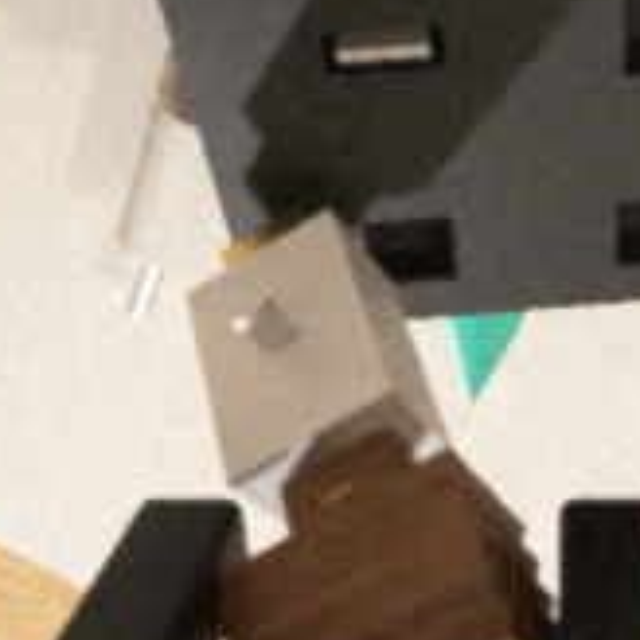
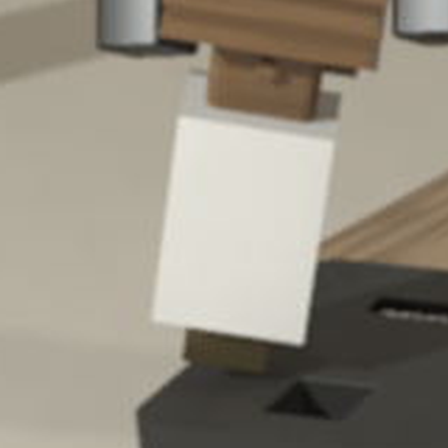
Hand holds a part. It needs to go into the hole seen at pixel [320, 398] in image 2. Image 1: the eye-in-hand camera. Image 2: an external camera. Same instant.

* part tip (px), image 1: x=281, y=253
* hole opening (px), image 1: x=412, y=252
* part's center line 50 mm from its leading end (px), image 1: x=387, y=605
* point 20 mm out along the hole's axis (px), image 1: x=416, y=376
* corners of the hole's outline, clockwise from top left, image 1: x=363, y=224, x=451, y=217, x=457, y=278, x=374, y=285
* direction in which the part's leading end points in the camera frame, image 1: [-0.34, -0.71, 0.62]
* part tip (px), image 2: x=226, y=349
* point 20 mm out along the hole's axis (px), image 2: x=306, y=247
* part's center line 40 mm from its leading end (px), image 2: x=268, y=56
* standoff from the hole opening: 3 mm
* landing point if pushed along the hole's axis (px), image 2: x=228, y=372
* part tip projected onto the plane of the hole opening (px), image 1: x=282, y=235
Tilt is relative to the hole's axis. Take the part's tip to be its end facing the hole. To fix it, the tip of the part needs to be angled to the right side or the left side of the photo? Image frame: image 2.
It needs to be angled to the right side.
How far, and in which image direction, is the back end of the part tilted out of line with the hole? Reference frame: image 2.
12.6° to the right
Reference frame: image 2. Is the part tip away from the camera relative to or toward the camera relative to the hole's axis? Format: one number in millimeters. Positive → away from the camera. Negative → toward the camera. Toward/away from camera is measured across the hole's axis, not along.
11
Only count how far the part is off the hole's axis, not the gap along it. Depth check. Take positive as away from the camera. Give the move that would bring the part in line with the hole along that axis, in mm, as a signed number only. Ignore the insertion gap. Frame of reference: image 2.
-11
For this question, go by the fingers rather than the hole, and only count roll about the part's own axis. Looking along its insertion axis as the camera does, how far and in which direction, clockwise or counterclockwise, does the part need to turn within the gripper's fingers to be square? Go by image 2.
It needs to turn 22.2° clockwise in the fingers.
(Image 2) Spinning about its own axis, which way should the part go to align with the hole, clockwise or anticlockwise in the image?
It should go clockwise.
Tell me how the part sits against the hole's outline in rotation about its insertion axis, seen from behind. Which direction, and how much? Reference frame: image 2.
Counterclockwise, 21.9 degrees
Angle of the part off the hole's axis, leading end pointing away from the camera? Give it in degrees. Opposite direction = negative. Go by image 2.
5.5
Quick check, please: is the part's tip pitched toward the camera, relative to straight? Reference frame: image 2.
No
